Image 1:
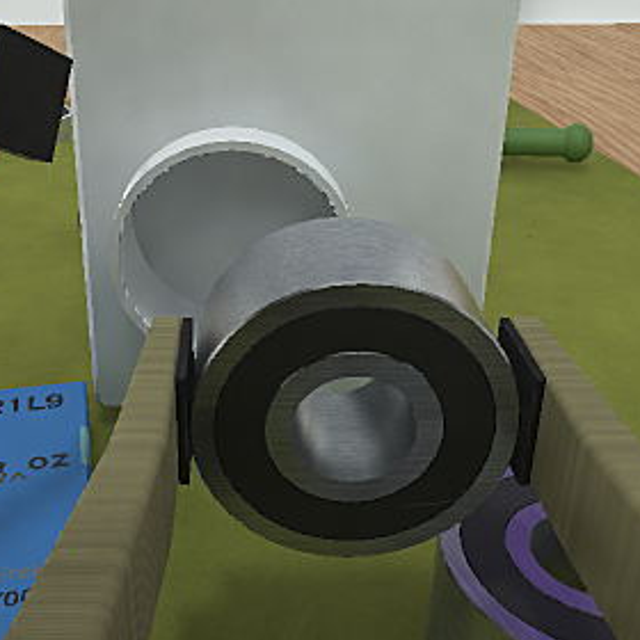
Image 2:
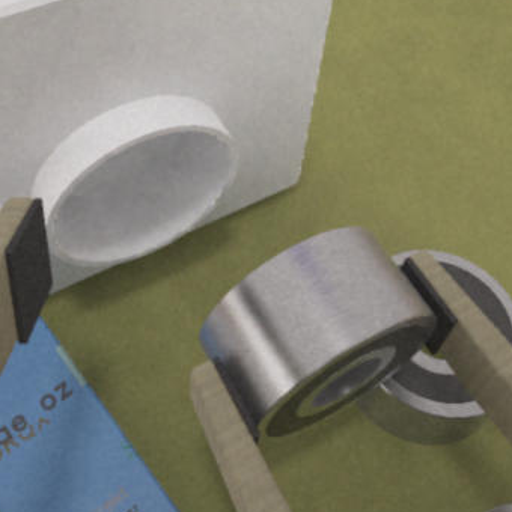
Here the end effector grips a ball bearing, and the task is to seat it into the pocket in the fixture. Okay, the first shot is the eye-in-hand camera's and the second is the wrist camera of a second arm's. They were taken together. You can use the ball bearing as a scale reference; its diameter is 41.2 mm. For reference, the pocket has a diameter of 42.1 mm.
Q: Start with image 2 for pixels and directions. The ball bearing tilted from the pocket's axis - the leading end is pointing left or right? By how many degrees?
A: 0°

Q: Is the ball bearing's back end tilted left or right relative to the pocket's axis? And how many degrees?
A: 0°

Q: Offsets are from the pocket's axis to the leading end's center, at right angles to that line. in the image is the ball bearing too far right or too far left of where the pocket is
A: too far right

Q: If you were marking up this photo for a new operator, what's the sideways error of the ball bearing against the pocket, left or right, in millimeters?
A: Right, 16 mm

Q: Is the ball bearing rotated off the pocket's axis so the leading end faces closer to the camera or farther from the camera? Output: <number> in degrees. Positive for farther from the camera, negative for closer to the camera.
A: 0

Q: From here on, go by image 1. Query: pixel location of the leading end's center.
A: (337, 347)

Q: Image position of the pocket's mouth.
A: (232, 260)

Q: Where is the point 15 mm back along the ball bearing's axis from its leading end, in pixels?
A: (349, 406)

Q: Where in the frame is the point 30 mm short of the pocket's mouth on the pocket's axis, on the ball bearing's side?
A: (230, 342)

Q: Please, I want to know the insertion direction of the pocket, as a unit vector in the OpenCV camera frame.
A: [0.02, -0.38, 0.92]

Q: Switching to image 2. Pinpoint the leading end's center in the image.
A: (290, 293)

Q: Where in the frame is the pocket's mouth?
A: (147, 200)

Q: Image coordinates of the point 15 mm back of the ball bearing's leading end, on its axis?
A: (331, 358)

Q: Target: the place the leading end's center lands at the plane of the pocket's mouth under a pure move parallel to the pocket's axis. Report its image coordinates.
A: (211, 169)

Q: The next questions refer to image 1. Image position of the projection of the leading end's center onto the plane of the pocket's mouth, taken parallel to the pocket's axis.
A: (317, 252)
